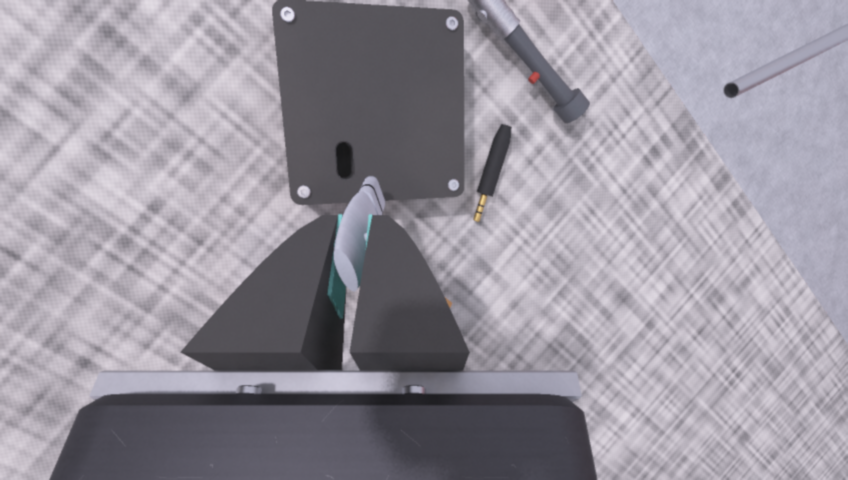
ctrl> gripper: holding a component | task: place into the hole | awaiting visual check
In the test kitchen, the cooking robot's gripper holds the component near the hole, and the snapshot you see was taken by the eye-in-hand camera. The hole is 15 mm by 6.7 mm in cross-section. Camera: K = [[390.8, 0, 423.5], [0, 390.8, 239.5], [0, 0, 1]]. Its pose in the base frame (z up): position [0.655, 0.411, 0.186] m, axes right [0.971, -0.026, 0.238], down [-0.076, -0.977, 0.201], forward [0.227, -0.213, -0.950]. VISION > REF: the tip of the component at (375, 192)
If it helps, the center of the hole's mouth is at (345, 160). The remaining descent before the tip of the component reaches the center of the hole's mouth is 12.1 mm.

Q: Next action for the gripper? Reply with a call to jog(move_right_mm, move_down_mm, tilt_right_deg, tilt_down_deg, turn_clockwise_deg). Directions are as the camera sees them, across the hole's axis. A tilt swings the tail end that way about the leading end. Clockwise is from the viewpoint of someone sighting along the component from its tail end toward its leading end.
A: jog(-10.5, -12.0, 13, -13, 17)
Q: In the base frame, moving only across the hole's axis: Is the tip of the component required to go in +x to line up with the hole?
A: no
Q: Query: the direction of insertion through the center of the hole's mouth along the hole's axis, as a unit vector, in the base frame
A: [0.00, 0.00, -1.00]
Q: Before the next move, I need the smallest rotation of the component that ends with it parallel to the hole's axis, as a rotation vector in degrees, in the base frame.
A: [-13, 14, 0]
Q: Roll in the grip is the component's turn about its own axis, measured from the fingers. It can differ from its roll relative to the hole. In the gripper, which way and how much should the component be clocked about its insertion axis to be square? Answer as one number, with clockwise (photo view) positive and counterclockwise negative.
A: 16.5°
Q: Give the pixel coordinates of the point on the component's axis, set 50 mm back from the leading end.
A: (354, 248)
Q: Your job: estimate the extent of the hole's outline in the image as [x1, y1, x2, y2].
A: [335, 142, 354, 179]
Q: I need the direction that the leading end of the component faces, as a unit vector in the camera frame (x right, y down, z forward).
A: [0.00, -0.42, 0.91]
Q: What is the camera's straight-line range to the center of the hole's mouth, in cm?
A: 16.6 cm
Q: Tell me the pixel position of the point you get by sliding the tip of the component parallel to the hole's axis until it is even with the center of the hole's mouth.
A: (371, 189)
